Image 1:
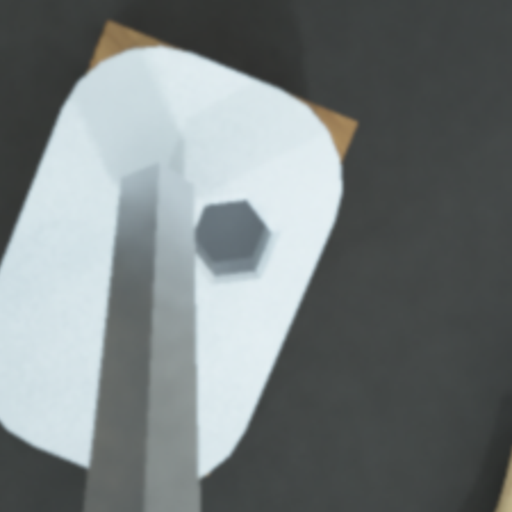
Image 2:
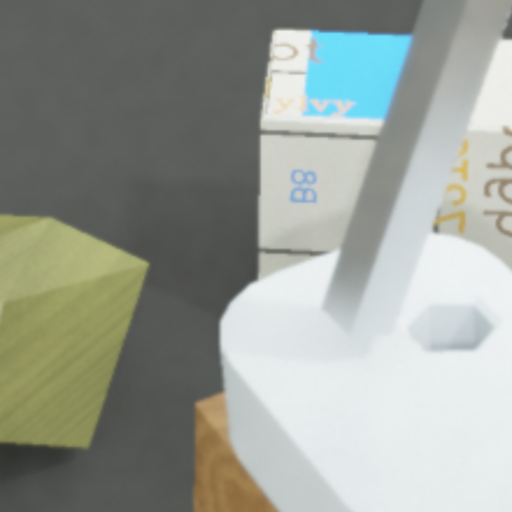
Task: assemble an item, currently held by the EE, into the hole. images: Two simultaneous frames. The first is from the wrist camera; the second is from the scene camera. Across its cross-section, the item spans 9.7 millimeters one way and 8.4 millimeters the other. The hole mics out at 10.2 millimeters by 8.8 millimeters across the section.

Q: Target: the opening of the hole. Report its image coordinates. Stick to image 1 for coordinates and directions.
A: x=230, y=239

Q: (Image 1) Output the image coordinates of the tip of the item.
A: x=155, y=198

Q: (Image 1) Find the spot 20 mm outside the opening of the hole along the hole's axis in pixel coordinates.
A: x=234, y=267

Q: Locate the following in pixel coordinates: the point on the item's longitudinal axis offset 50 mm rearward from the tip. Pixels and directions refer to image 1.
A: x=142, y=480

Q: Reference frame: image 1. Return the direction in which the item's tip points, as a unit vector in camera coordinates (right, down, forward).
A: [0.03, -0.44, 0.90]

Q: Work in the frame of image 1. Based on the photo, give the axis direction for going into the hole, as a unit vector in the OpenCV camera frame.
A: [0.05, -0.11, 0.99]

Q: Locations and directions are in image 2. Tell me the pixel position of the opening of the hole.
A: x=450, y=322

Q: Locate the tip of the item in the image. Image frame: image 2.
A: x=360, y=309

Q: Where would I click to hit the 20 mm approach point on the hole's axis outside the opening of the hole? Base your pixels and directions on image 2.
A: x=443, y=178

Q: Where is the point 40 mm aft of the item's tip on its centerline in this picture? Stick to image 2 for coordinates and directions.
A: x=447, y=64

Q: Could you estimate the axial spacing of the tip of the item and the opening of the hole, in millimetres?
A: 4.9 mm

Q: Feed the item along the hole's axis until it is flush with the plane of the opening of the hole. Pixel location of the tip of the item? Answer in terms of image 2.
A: x=363, y=343

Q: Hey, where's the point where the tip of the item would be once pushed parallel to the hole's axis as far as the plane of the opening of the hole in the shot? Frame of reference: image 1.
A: x=157, y=193

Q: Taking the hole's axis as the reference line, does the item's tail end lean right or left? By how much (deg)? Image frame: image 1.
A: right, 1°

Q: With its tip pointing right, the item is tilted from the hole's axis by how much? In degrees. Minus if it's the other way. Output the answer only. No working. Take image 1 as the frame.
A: -1

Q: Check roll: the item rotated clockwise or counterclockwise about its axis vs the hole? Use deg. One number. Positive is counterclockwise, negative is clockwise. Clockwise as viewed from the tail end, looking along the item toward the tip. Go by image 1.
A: +16

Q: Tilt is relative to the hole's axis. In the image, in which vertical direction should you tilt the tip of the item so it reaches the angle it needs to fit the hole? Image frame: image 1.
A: Down

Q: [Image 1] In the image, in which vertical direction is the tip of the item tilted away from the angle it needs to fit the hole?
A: Up

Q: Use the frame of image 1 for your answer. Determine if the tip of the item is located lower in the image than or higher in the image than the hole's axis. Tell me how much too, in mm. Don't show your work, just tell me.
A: higher, 5.4 mm
